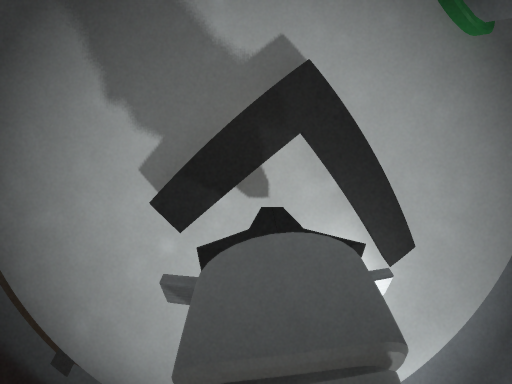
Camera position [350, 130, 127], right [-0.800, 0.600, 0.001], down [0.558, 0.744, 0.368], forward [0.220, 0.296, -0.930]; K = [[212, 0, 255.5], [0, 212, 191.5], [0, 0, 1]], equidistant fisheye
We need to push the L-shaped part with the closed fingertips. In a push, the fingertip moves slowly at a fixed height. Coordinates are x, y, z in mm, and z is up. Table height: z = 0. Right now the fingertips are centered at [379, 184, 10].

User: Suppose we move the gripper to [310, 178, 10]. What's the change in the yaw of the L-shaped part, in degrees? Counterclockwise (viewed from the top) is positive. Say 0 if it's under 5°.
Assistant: 0
